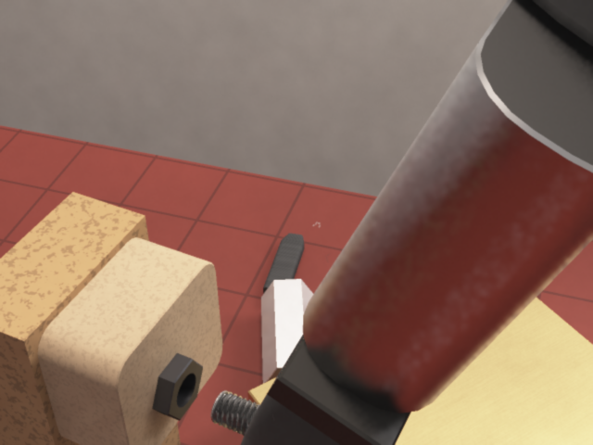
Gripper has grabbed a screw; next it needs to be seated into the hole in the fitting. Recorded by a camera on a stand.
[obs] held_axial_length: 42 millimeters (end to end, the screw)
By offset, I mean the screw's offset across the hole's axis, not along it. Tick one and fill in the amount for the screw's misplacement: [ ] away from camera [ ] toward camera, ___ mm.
Away from camera, 1 mm
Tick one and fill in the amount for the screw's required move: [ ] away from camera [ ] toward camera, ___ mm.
Toward camera, 1 mm
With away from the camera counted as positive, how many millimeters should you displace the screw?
-1 mm
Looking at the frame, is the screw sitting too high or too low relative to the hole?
Too low
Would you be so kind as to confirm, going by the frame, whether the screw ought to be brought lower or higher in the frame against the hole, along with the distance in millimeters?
Higher, 1 mm
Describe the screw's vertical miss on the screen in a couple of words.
Too far down
